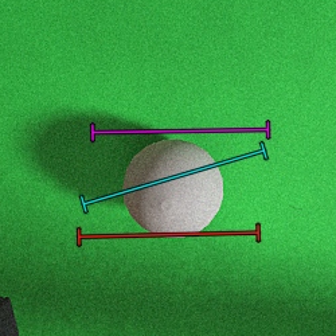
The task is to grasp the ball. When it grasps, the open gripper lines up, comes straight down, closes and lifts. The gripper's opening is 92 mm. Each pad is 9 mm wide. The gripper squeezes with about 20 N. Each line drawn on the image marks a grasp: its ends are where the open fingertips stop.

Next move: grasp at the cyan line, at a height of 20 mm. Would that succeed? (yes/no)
yes
